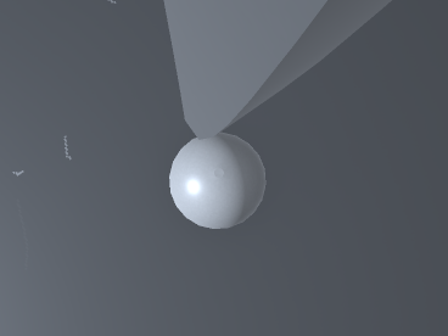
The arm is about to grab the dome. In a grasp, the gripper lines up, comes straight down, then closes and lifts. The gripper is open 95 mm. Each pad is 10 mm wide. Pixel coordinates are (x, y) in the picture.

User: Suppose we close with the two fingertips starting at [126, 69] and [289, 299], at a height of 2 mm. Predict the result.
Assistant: It's held firmly, and lifts cleanly.
